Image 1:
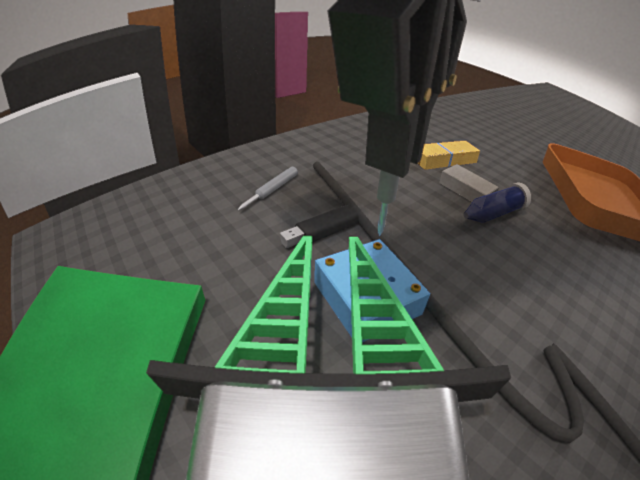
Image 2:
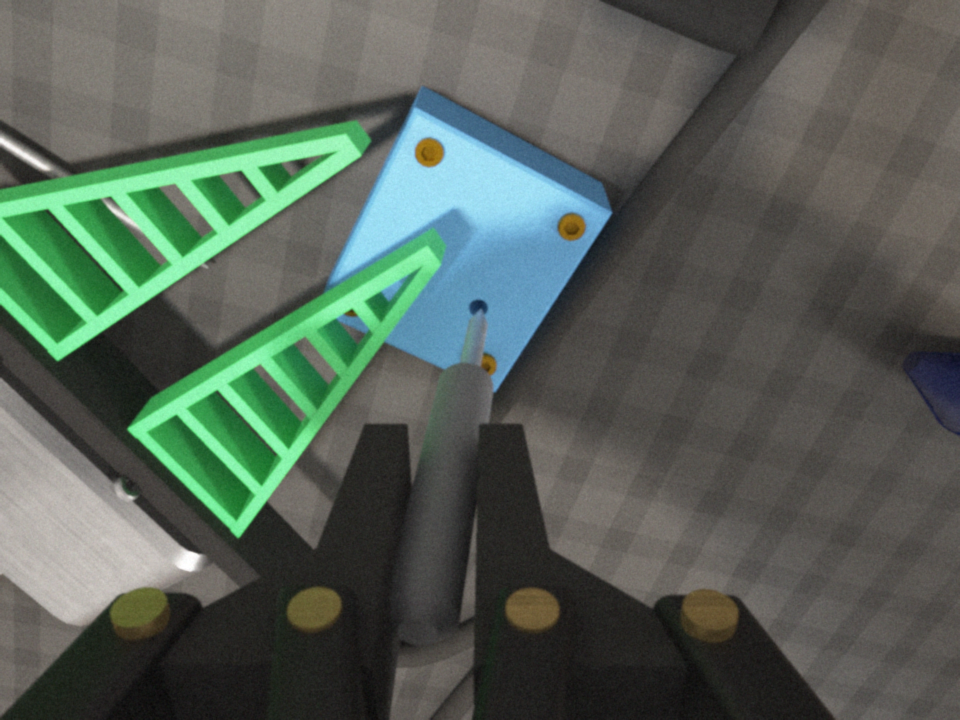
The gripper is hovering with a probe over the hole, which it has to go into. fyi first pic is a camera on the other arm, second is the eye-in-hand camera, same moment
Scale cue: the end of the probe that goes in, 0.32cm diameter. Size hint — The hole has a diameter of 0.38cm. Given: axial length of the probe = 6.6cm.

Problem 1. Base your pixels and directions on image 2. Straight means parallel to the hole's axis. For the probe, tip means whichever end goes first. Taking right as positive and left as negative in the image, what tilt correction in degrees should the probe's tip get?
-5°

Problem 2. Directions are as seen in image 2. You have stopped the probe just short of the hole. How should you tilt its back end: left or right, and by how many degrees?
Right, 5°

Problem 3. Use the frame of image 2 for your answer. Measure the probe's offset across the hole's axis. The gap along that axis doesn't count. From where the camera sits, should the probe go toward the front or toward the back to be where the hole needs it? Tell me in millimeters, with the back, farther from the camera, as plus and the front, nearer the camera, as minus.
+11.0 mm

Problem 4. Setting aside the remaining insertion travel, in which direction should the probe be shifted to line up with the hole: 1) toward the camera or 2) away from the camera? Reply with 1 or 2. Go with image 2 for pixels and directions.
2

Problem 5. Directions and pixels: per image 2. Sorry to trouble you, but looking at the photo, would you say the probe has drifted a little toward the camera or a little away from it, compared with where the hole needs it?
toward
